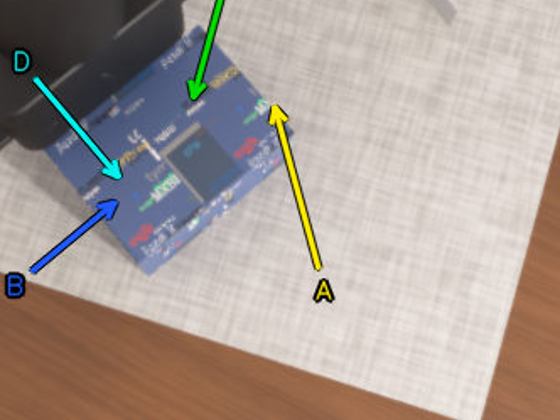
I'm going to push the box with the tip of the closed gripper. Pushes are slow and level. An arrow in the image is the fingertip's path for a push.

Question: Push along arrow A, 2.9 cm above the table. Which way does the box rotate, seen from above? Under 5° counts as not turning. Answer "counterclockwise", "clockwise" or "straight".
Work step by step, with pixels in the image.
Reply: The push goes from (318, 267) to (275, 107).
In the image, it goes mostly up.
The center of mass is at (172, 155).
The push's line passes right of the center of mass.
Pushing up, right of the center of mass, turns it counterclockwise.
Answer: counterclockwise
